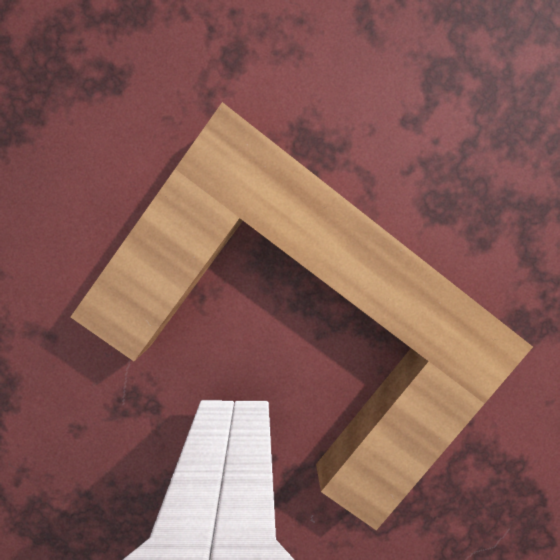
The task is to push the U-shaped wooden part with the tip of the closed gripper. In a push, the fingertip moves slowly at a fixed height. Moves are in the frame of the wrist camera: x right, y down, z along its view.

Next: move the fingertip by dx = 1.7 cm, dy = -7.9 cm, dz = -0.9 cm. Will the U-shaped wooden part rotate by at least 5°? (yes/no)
yes

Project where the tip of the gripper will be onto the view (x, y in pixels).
[300, 120]

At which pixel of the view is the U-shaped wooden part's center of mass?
[319, 305]

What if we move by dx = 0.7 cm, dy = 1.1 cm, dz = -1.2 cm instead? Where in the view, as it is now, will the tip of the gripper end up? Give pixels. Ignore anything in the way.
[257, 491]

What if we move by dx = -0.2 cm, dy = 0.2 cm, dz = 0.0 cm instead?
[228, 431]
